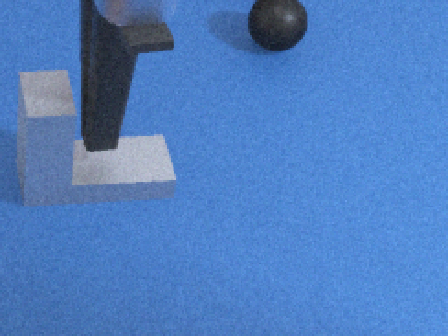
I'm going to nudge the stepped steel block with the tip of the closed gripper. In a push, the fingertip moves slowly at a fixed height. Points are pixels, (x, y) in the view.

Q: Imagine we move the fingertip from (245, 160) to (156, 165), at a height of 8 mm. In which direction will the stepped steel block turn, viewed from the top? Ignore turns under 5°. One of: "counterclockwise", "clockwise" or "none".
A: none
